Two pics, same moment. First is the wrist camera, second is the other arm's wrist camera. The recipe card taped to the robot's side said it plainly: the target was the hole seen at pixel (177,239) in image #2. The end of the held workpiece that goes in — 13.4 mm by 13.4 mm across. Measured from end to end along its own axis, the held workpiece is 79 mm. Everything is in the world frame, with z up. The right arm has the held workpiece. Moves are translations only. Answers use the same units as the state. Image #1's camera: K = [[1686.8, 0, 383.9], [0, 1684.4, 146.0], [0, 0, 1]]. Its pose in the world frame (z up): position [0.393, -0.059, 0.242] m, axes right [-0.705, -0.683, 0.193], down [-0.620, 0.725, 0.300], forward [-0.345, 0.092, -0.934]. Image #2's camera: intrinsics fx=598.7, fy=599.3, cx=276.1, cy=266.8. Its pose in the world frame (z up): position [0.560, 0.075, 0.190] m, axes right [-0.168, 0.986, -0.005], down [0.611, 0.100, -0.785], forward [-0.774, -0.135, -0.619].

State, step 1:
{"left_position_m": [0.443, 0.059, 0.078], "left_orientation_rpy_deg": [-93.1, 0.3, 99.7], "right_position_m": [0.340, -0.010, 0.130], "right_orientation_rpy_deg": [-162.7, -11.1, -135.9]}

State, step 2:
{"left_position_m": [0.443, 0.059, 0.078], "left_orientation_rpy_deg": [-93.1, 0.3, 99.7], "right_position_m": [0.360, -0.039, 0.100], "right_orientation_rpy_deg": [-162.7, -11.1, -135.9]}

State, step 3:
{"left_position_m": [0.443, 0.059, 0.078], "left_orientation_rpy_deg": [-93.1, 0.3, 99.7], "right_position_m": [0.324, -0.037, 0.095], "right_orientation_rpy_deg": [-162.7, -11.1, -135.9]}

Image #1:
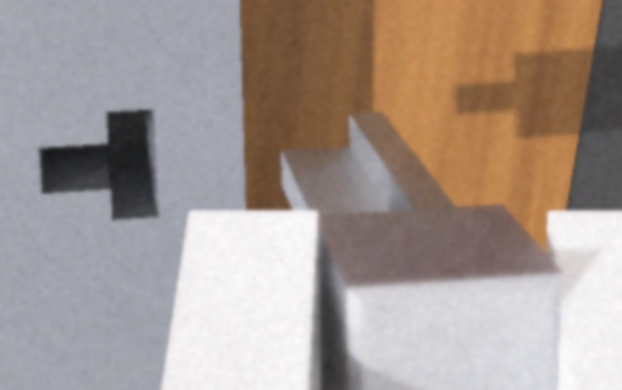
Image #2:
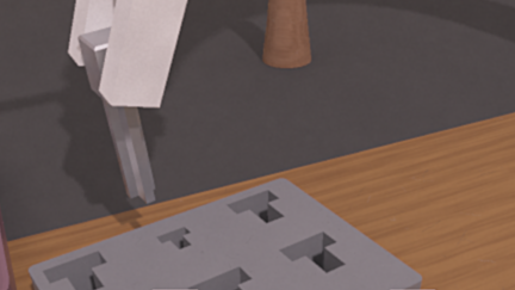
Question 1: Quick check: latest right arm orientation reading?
[-162.7, -11.1, -135.9]
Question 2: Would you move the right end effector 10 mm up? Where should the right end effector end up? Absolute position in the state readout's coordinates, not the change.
[0.324, -0.037, 0.105]
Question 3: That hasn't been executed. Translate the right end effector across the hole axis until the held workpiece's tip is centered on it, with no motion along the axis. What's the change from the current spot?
[0.020, 0.022, 0.000]
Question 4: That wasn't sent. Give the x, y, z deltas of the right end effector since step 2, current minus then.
[-0.036, 0.002, -0.005]
